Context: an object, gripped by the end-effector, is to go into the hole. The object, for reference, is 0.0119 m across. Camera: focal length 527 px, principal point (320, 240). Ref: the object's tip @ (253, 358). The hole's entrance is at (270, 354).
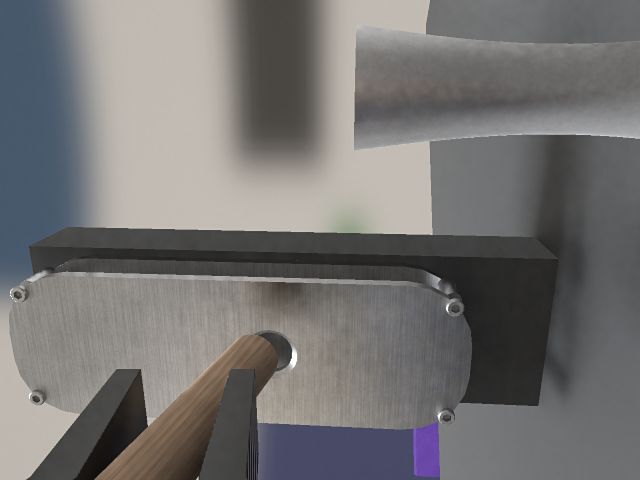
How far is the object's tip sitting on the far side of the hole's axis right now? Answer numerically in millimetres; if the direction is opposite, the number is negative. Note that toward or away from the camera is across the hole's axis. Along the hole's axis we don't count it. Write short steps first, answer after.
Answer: Leading end at (253, 358), hole at (270, 354)
Gap along the axis ≈ 20.1 mm
Pushed straight in, it lands at (268, 321)
Its miss has a component of 31.1 px closer to the camera
Scale that way ≈ 3.24 px/mm
Offset = 31.1 / 3.24 = 9.6 mm
So: -9.6
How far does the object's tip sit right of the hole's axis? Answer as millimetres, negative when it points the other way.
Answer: -3.6
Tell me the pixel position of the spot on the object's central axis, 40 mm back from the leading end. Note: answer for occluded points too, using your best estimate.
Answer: (164, 461)
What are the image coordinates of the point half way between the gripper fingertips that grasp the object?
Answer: (189, 412)
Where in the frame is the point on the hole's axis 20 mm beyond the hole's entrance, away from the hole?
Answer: (256, 395)
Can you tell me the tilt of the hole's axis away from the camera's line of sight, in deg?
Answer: 31 degrees
